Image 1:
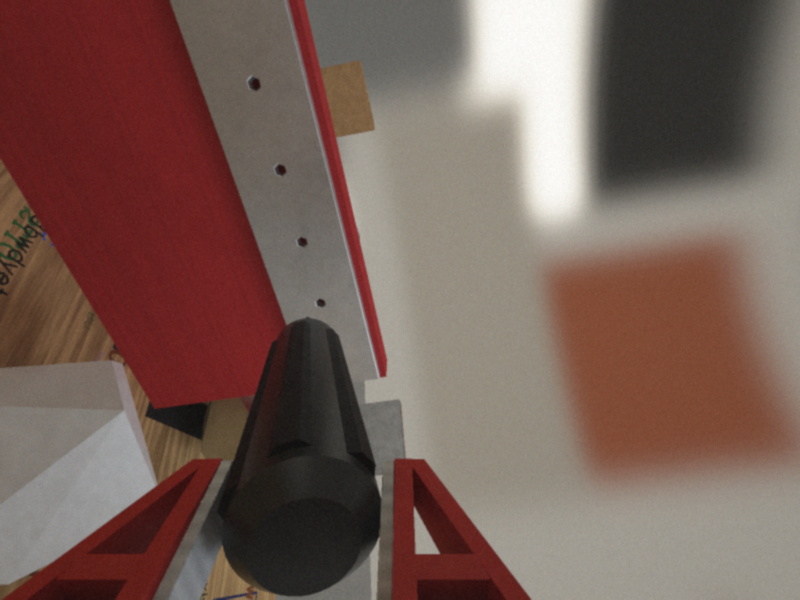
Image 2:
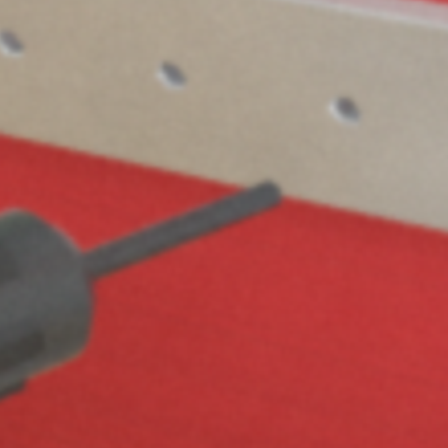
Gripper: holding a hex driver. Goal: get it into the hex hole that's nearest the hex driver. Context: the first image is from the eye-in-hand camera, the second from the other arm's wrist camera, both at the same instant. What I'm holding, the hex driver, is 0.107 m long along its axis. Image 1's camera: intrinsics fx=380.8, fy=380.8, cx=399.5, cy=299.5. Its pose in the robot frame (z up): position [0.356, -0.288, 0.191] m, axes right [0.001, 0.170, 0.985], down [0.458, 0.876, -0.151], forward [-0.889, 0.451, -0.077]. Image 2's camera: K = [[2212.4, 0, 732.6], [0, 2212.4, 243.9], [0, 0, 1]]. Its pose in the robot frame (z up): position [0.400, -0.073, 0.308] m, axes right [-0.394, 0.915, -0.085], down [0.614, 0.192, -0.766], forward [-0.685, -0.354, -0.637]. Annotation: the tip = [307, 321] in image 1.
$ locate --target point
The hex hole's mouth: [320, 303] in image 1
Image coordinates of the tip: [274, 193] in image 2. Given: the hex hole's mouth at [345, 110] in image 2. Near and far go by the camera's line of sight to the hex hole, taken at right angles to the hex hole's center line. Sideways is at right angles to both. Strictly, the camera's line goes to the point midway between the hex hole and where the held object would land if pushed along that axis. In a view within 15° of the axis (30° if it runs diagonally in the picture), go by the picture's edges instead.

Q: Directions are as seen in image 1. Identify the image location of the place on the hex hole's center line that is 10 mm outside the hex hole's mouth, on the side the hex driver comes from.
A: [315, 315]

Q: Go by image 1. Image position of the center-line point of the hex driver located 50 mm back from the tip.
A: [307, 367]

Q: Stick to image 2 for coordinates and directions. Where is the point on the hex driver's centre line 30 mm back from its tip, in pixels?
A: [74, 272]

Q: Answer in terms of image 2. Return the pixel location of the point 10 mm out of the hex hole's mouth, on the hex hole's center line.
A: [304, 156]

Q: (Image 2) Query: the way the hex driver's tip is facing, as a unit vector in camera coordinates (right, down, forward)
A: [0.61, -0.32, 0.73]

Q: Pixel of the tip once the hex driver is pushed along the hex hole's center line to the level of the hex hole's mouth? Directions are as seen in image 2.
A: [340, 119]

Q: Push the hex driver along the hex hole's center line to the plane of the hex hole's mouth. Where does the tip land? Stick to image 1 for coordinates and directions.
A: [315, 301]

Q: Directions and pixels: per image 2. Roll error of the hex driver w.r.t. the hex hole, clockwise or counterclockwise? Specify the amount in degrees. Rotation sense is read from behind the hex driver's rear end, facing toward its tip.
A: Can't tell exactly from this view: somewhere between 24° clockwise and 7° counterclockwise. A closer look or another angle would help.

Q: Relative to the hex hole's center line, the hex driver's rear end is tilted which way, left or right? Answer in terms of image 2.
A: Left

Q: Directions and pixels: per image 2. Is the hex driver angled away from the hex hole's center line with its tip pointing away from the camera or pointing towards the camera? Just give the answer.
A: Away

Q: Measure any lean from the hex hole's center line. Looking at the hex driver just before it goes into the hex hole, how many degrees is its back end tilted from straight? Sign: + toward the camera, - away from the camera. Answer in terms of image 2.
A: +3°

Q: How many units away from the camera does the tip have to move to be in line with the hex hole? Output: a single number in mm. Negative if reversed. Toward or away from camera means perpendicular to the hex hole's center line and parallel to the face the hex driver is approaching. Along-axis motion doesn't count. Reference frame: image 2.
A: -1.9
